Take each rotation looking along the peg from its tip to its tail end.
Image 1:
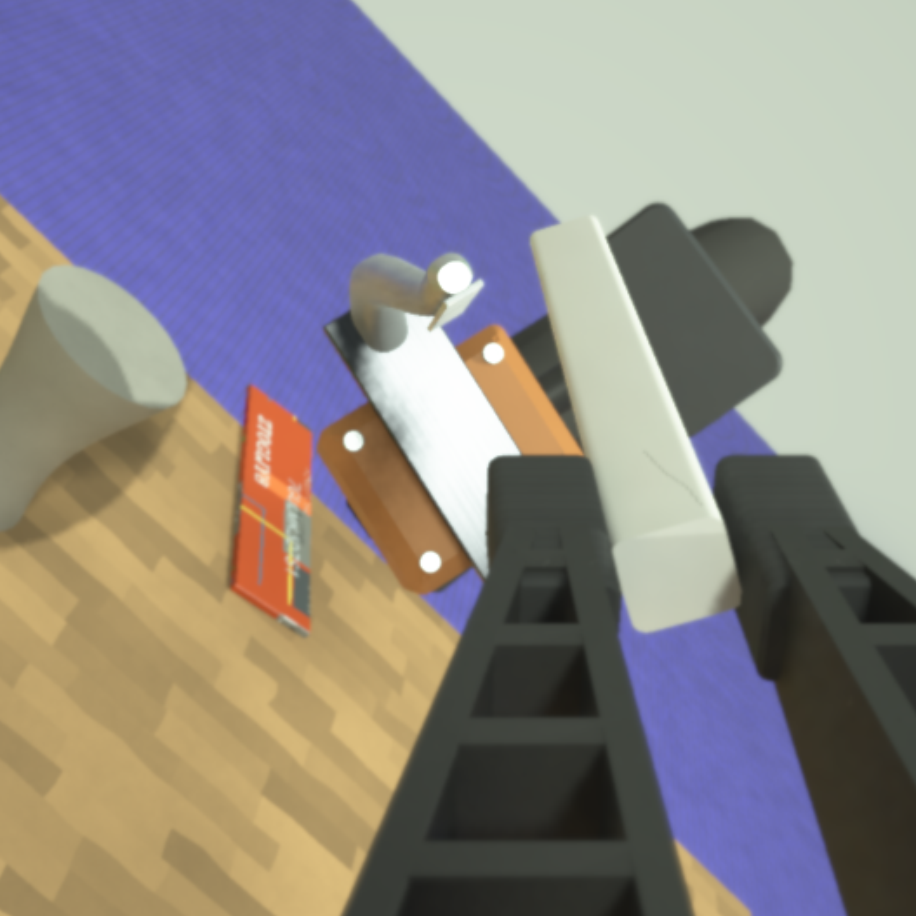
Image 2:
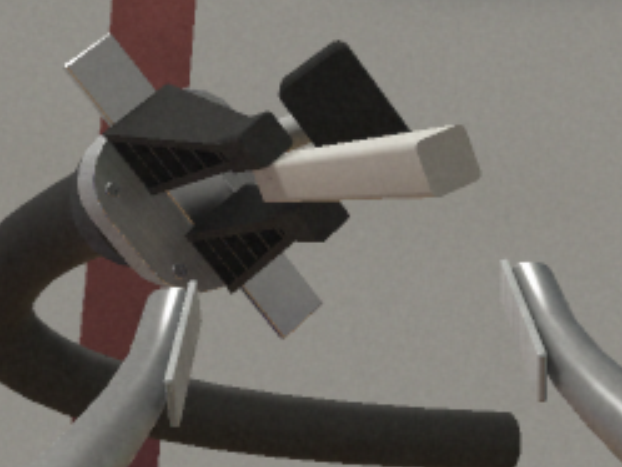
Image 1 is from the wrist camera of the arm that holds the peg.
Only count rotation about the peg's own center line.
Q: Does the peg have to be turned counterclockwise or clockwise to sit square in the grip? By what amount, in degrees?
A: 18° counterclockwise

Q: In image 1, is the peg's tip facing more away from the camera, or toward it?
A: Away
